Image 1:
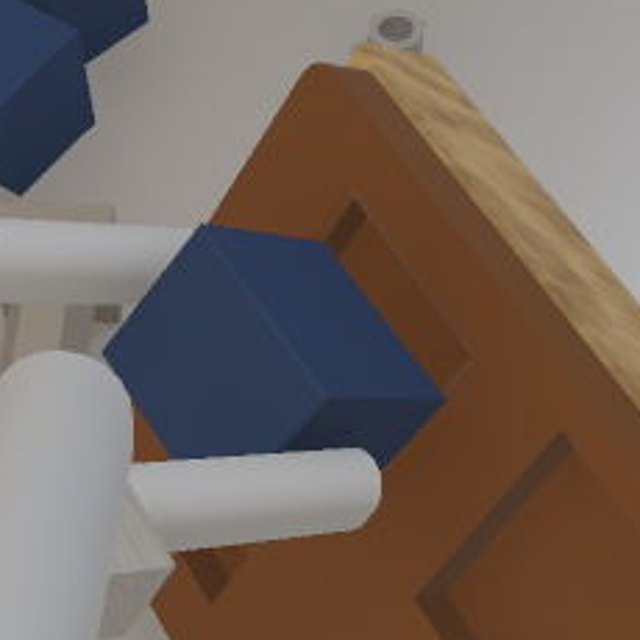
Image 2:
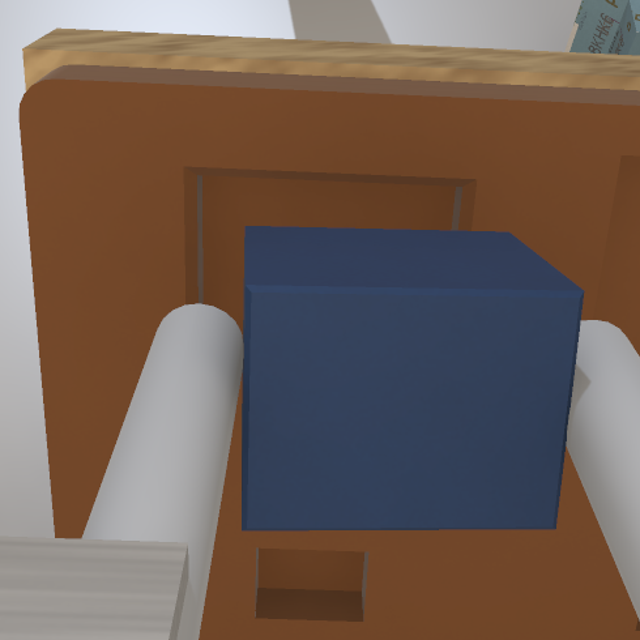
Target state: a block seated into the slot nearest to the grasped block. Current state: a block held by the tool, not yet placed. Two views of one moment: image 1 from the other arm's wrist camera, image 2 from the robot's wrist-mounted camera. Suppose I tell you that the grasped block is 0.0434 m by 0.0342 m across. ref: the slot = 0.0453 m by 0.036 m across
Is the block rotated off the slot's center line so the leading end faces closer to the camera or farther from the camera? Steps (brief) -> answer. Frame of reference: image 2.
Leading end at (372, 327)
30 mm back along its center line: (399, 391)
If it were straight, that would be at (381, 417)
The difference has a component of 24.4 px closer to the camera
At about 6.22 px/mm, that's 24.4 / 6.22 = 3.9 mm
Its tail end leans asin(3.9 / 30) = 7° that way, so its leading end points farther from the camera
Final answer: Farther
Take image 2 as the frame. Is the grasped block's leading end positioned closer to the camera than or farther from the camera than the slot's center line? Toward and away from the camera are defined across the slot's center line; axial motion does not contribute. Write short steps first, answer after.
Image 2: leading end at (372, 327), slot at (325, 283)
Image 1: leading end at (333, 378), slot at (357, 336)
Let g be the gap along the axis, d the offset away from image 2's camera, and s the offset to the right in image 2
s ≈ 7.6 mm
In image 2 it looks 7.5 mm out along the axis: 0.38 g + 0.92 d - 0.05 s = 7.5
In image 1 it looks 4.8 mm out along the axis: 0.69 g + 0.46 d - 0.55 s = 4.8
Solving: g = 10.1 mm, d = 4.4 mm
Final answer: Farther
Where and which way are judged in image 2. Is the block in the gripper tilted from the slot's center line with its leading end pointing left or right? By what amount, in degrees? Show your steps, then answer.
Leading end at (372, 327)
30 mm back along its center line: (399, 391)
If it were straight, that would be at (381, 417)
The difference has a component of 18.6 px right
At about 7.14 px/mm, that's 18.6 / 7.14 = 2.6 mm
Its tail end leans asin(2.6 / 30) = 5° that way, so its leading end points left
Final answer: 5 deg left
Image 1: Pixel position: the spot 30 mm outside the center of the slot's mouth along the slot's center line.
(249, 337)
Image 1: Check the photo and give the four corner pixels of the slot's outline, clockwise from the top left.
(347, 197), (464, 355), (367, 477), (263, 320)
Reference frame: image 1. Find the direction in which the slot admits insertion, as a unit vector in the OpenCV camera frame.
[0.72, -0.02, 0.69]
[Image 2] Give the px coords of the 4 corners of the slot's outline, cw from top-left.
(195, 178), (464, 190), (443, 378), (197, 369)
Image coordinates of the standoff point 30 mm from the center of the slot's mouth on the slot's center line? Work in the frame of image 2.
(325, 360)
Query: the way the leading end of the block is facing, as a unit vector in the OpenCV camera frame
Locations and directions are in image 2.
[-0.08, -0.29, 0.95]
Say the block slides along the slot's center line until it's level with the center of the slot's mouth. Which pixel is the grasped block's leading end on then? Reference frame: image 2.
(369, 303)
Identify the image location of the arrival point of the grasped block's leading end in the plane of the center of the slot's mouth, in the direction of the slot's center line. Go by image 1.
(368, 377)
